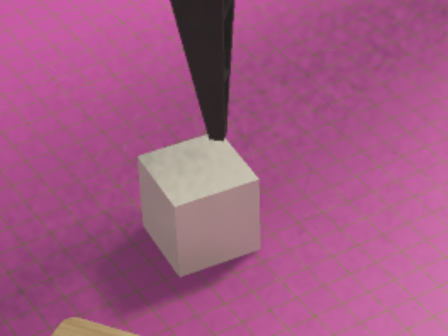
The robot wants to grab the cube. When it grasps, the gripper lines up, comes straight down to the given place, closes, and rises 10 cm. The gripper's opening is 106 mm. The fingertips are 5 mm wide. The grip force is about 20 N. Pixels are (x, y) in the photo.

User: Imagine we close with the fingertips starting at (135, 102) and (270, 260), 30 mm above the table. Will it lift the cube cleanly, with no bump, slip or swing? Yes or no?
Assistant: Yes
